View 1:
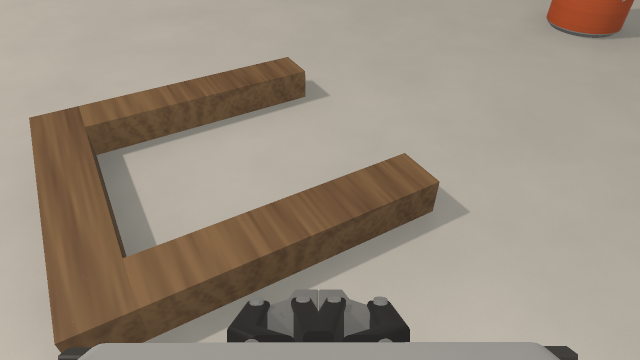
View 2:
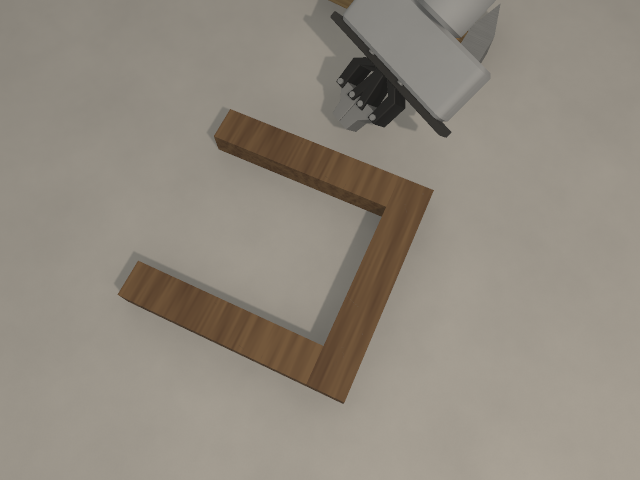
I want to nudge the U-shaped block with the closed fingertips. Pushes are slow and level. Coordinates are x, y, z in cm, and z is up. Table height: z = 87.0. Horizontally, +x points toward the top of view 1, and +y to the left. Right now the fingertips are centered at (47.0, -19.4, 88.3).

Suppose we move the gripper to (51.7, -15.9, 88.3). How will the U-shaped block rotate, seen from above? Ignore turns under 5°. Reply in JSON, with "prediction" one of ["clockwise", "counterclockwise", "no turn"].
{"prediction": "no turn"}

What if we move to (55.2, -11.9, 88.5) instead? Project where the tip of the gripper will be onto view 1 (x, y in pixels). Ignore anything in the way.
(173, 173)

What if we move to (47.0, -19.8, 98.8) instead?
(336, 42)

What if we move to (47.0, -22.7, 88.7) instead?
(406, 306)
